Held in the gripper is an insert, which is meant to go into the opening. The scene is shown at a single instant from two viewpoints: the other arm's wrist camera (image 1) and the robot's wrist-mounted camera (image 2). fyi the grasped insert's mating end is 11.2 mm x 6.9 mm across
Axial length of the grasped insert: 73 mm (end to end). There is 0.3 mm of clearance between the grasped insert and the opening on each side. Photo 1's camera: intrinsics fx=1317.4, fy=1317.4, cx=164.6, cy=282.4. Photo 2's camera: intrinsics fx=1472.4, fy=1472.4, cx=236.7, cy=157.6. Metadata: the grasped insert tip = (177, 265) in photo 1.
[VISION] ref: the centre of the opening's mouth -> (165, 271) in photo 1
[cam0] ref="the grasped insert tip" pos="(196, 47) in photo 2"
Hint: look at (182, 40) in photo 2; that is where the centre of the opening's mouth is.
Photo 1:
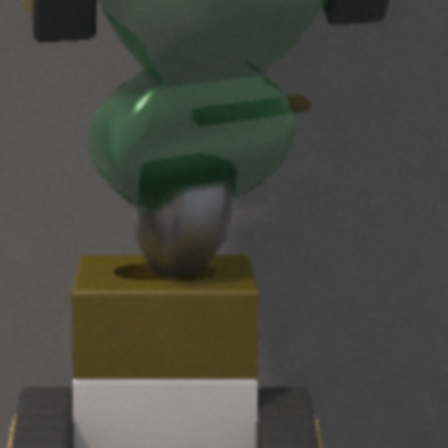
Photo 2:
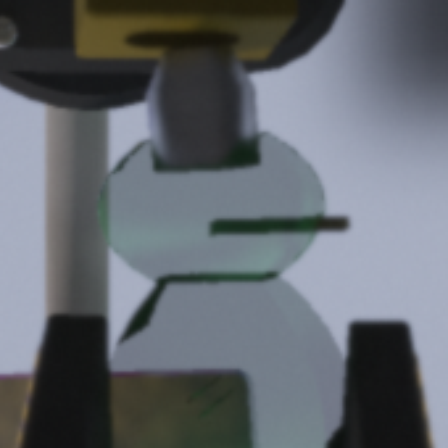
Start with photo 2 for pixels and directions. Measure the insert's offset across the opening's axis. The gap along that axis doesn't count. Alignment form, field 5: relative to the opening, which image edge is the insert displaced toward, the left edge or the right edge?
Right edge

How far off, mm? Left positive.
-1 mm

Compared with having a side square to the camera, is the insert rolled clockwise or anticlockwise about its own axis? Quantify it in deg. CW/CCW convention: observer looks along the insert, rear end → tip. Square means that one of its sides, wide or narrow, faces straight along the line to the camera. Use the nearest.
Anticlockwise, 21.1°

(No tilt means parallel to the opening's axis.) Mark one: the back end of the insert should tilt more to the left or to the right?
left

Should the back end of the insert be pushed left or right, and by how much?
Left, 3.7°

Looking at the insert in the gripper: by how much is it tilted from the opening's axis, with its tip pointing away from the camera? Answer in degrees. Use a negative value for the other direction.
-16.2

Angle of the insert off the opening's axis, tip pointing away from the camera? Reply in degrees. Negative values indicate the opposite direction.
-16.2

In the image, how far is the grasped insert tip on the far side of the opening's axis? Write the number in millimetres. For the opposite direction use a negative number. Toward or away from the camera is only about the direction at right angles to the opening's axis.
0

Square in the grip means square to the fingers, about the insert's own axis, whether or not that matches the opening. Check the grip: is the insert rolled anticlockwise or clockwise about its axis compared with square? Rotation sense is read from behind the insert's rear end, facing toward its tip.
Anticlockwise

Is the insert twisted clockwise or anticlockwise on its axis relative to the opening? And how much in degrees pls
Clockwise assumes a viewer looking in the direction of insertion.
Anticlockwise, 29.8°
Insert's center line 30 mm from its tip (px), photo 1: (209, 12)
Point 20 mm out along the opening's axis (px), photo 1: (165, 95)
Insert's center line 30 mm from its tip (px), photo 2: (221, 340)
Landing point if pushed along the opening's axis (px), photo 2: (196, 40)
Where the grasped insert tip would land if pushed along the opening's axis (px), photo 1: (177, 271)
